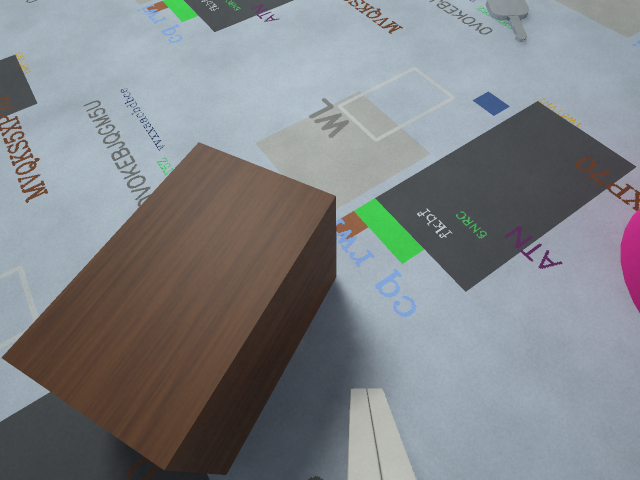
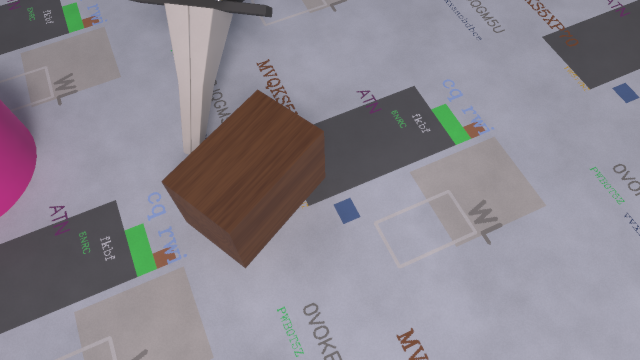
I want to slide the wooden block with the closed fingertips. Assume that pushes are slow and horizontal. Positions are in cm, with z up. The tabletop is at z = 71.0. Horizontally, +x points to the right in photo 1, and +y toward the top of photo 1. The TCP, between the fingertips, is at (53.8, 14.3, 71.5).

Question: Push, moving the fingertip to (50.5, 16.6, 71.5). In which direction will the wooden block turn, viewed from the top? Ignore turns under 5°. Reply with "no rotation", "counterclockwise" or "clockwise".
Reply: counterclockwise

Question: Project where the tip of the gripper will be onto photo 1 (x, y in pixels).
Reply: (271, 330)

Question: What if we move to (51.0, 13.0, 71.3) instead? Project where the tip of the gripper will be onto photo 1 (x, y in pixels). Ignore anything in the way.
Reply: (281, 442)
